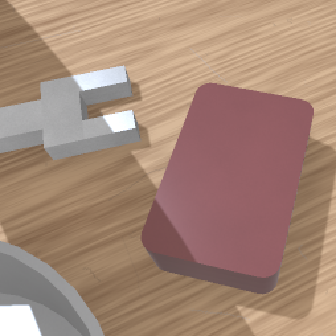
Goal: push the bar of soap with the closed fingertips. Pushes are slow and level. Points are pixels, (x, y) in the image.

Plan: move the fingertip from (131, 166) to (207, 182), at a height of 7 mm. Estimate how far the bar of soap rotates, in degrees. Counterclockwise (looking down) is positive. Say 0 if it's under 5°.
0
